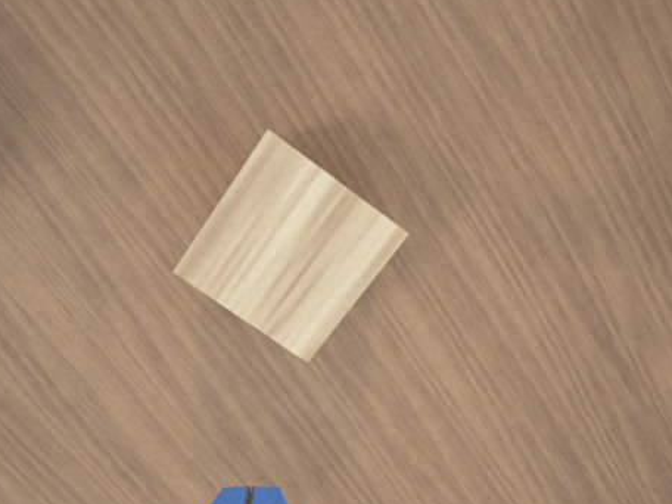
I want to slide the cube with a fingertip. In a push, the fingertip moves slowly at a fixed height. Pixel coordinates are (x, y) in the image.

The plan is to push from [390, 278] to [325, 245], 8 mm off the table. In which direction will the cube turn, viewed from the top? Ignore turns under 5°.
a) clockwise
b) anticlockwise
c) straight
c
